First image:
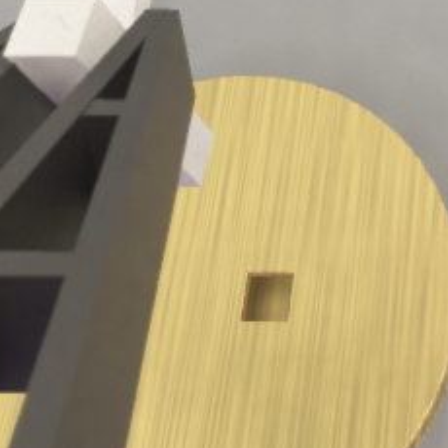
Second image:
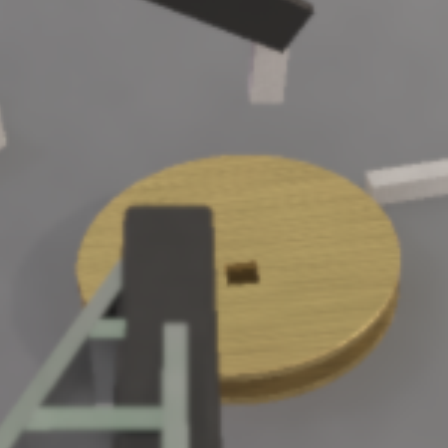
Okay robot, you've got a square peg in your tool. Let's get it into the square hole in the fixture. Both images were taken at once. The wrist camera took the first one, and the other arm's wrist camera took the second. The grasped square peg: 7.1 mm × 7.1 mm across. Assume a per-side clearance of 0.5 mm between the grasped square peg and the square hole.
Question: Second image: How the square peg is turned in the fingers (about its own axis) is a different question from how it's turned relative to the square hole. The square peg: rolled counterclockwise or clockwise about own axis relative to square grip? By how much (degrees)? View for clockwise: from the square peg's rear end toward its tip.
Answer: clockwise, 1°
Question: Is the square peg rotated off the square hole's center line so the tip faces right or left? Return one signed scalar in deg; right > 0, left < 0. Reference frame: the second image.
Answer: -7
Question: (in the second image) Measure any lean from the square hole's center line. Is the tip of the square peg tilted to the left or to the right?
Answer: The tip is tilted to the left.
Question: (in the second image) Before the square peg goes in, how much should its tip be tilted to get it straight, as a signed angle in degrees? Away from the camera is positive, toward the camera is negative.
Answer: +5°
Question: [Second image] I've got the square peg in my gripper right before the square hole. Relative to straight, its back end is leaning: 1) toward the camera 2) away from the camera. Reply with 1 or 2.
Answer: 2
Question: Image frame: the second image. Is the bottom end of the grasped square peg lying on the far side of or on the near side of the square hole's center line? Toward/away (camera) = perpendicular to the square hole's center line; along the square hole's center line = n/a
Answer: near side
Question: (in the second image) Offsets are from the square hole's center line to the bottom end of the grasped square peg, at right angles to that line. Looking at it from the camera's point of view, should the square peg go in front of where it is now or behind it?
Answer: behind
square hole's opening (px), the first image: x=266, y=297
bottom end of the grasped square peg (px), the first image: x=180, y=160
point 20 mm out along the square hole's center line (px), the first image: x=231, y=275
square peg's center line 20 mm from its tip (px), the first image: x=107, y=83
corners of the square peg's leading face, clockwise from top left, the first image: x=160, y=135, x=214, y=135, x=201, y=187, x=145, y=186
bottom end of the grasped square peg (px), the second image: x=264, y=95
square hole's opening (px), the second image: x=241, y=272
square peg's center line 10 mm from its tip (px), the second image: x=268, y=54
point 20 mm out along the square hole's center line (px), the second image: x=237, y=213
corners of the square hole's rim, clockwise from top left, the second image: x=224, y=263, x=255, y=260, x=259, y=282, x=227, y=285
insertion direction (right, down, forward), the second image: [0.09, 0.79, 0.61]
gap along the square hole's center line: 55.8 mm
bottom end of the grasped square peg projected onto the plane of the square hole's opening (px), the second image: x=272, y=278
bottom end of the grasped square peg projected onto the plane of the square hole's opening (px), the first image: x=291, y=253
